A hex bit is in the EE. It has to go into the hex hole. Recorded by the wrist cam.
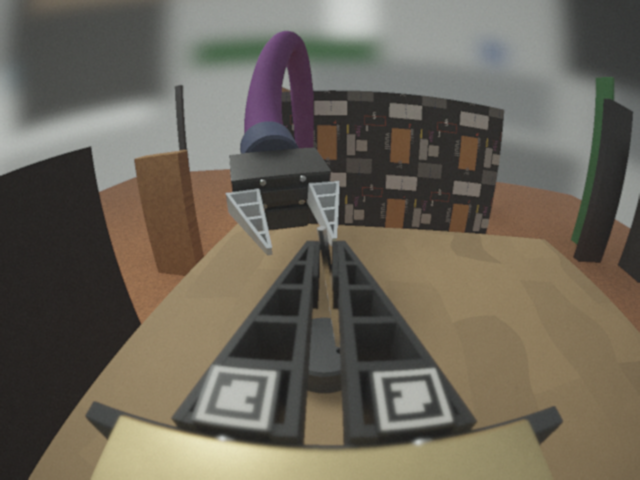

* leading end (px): [338, 344]
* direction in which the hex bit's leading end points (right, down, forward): [0.14, 0.89, 0.44]
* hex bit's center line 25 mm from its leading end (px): [334, 312]
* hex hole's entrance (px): [340, 350]

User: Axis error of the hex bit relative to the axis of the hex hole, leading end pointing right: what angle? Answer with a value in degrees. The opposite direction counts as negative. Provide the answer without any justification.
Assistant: 7.7

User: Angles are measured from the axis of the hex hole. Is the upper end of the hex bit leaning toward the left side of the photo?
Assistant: Yes

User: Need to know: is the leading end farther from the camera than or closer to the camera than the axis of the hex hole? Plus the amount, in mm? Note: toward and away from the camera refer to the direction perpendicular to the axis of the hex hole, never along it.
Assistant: 5.0 mm closer
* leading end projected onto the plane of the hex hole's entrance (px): [338, 356]
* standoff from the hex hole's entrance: 10.7 mm
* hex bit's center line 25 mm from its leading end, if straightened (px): [340, 312]

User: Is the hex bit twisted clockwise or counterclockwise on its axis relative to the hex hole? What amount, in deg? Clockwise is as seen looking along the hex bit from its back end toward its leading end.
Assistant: Unclear from this view: probably between 32.0° clockwise and 11.0° counterclockwise. I'd look again from closer, or from another side.
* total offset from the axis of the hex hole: 5.2 mm
